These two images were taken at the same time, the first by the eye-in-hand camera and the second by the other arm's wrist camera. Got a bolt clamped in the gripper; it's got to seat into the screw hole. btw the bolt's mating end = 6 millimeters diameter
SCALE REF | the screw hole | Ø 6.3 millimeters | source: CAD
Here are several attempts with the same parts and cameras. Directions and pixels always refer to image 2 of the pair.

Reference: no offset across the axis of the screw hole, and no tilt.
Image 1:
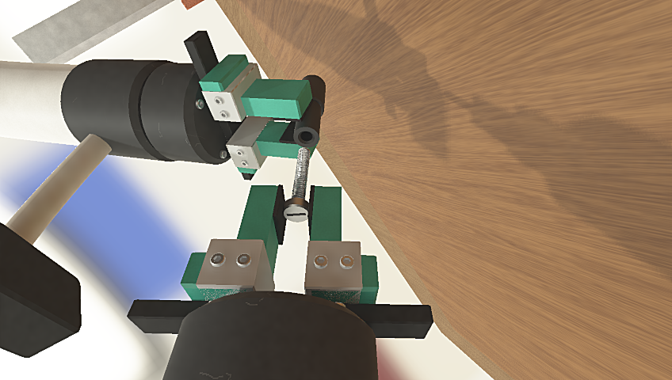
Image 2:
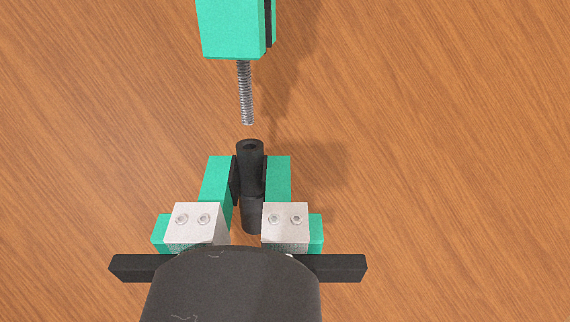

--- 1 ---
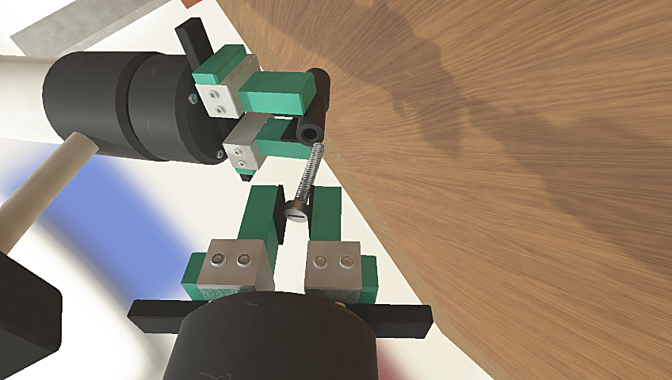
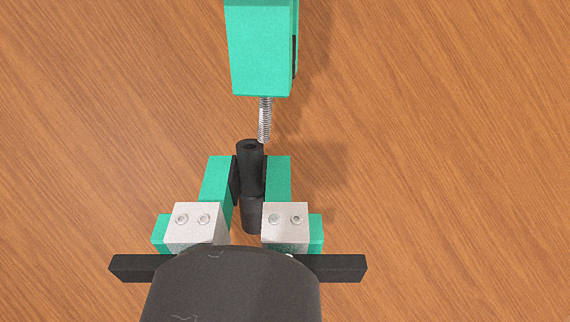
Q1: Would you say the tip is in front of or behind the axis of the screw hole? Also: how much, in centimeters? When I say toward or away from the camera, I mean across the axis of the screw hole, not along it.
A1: Behind, 0.27 cm
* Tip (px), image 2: (263,139)
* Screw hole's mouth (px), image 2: (249,144)

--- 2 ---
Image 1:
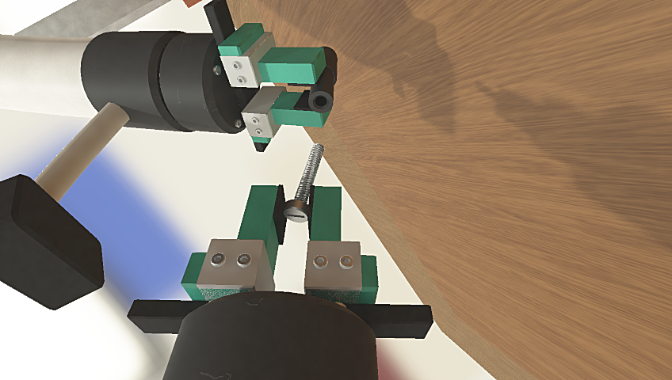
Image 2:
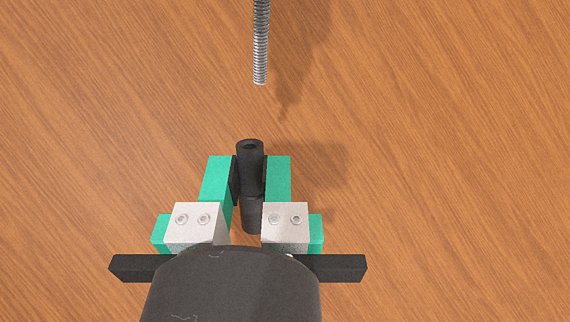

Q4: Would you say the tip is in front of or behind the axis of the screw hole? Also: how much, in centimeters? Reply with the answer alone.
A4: In front, 0.12 cm
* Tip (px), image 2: (259,82)
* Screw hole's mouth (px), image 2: (249,144)
